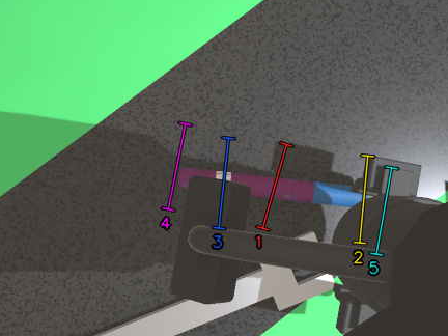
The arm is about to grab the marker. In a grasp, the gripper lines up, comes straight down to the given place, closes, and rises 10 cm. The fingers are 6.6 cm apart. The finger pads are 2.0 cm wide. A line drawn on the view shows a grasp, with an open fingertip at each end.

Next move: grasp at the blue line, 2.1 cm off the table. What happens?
The fingers miss it, and close on air.
